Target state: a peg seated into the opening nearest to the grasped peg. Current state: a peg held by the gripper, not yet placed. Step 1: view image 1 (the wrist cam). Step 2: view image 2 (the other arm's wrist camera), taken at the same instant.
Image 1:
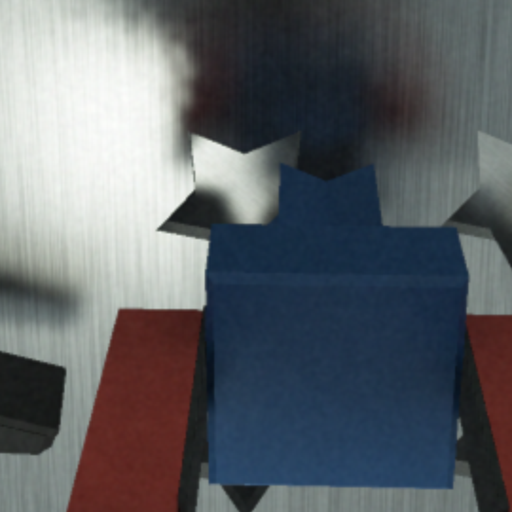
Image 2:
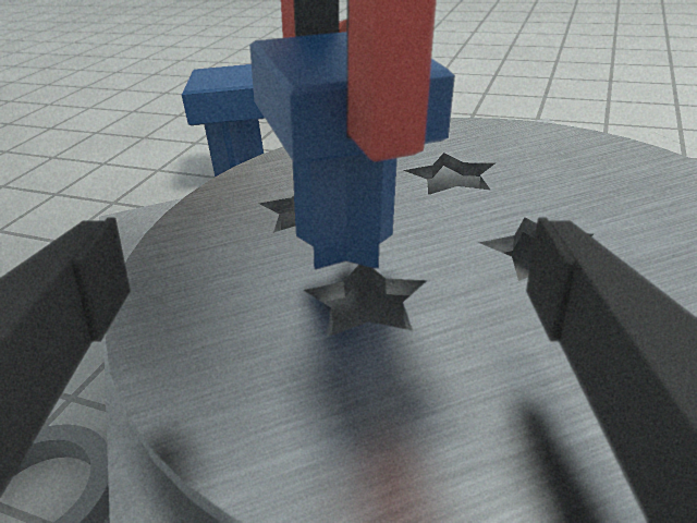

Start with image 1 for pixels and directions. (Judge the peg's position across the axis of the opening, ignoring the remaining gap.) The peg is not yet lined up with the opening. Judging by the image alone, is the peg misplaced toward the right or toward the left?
Toward the right
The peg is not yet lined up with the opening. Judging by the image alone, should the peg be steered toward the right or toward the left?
Toward the left
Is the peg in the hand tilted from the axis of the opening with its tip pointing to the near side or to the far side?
near side
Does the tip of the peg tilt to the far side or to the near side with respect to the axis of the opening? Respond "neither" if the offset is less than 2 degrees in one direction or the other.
near side
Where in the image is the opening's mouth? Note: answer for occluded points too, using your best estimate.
[244, 203]
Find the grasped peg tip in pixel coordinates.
[325, 217]
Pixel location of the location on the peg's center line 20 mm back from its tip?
[328, 283]
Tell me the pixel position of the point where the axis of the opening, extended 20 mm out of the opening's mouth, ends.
[245, 257]
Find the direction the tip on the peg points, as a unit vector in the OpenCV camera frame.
[0.04, -0.38, 0.92]
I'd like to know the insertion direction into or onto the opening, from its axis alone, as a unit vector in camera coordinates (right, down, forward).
[-0.01, -0.32, 0.95]
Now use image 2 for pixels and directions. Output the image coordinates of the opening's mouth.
[366, 297]
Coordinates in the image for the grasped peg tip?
[345, 247]
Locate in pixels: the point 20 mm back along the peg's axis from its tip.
[345, 171]
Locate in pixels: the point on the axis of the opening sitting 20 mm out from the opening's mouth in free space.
[361, 221]
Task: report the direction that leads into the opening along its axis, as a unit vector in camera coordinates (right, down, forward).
[0.07, 0.83, 0.55]
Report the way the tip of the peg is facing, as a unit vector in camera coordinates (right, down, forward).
[-0.01, 0.82, 0.57]
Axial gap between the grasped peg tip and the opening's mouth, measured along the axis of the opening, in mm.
6 mm
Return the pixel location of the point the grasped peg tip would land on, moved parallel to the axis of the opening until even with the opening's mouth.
[346, 268]
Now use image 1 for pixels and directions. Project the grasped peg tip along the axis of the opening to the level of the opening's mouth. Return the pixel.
[322, 202]
